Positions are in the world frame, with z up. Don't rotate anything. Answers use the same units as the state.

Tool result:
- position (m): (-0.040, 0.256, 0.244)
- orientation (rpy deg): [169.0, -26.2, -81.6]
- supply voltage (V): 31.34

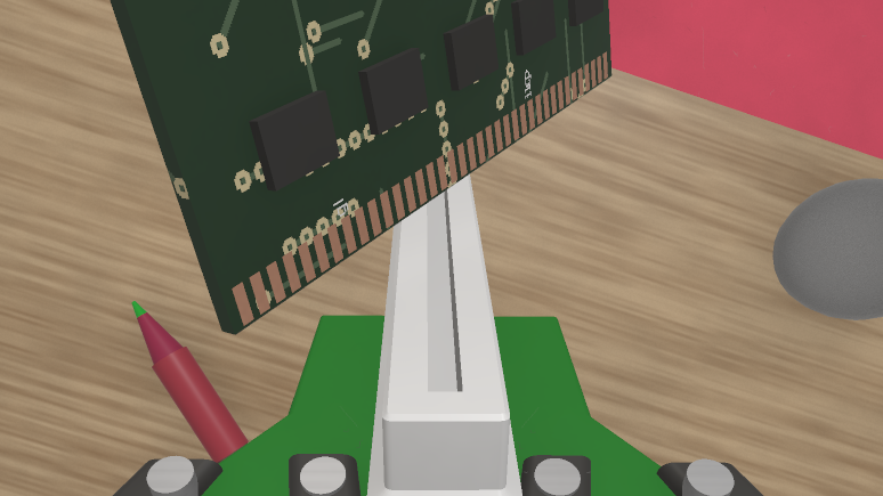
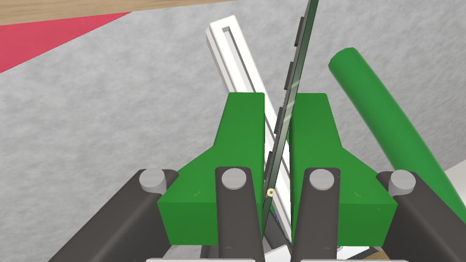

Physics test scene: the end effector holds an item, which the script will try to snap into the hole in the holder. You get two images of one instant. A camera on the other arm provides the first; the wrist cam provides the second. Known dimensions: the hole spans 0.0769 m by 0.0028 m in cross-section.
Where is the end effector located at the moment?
(-0.040, 0.256, 0.244)

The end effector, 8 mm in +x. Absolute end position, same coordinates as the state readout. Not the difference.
(-0.032, 0.256, 0.244)
